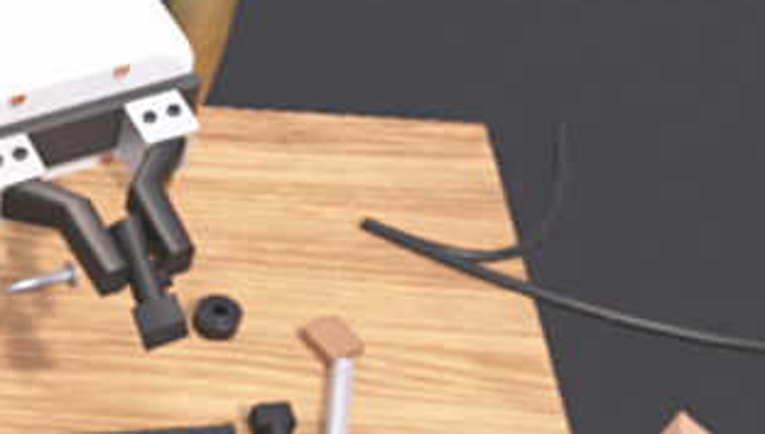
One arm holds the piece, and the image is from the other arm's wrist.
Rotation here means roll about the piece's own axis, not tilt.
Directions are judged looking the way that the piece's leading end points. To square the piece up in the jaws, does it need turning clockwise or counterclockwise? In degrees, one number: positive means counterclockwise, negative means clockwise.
19
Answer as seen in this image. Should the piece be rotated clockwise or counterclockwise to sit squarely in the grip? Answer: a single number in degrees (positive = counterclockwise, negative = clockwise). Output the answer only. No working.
-19
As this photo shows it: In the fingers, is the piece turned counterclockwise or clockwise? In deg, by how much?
Counterclockwise, 19 degrees
